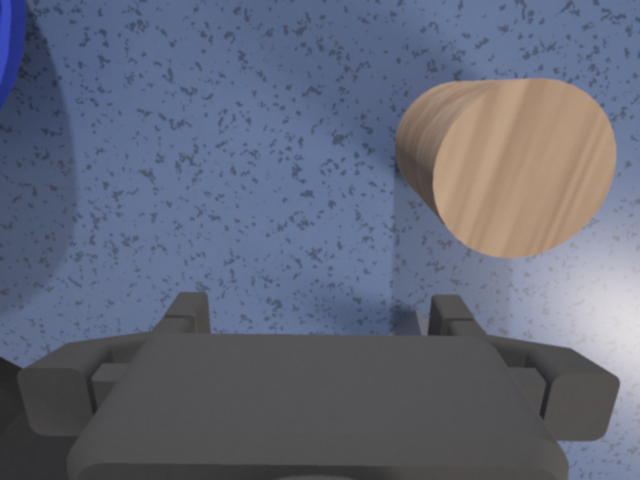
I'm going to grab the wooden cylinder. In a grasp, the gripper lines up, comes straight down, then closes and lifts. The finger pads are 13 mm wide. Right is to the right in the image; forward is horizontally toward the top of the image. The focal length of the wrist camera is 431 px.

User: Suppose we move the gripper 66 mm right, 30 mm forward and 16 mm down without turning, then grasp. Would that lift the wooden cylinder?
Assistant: Yes

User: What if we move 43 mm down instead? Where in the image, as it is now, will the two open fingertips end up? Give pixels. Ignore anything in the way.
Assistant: (234, 263) and (405, 265)

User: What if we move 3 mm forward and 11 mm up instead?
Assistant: (199, 324) and (438, 327)
